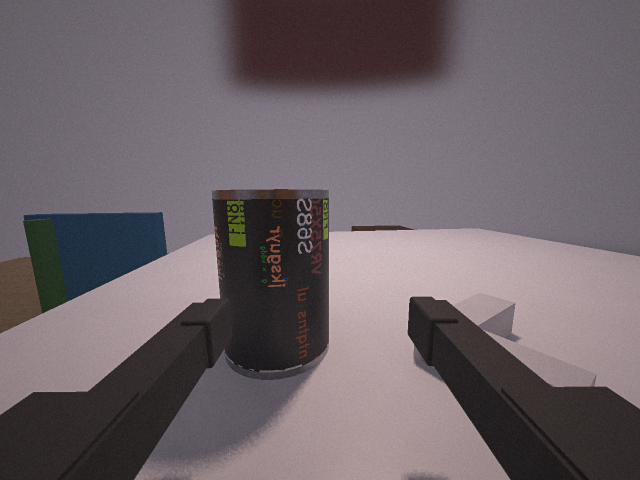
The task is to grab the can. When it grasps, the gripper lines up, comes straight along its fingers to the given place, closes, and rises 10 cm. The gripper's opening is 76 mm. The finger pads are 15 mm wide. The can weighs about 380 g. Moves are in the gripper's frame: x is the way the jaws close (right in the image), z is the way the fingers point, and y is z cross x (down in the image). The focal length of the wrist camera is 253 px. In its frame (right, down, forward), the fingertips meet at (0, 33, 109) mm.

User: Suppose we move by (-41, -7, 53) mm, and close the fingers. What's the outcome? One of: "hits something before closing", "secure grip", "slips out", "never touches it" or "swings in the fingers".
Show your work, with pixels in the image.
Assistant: Open fingertips: (193, 268) and (314, 267)
Their height above the table: 62 mm
Way in: a finger hits the can at (314, 283).
Answer: hits something before closing

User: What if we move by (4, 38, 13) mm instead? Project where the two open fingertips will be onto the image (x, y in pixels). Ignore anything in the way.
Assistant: (252, 374) and (402, 373)

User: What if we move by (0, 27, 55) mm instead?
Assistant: (262, 316) and (377, 315)

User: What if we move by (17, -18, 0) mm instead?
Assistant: (269, 276) and (450, 275)

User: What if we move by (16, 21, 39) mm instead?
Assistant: (283, 319) and (411, 318)
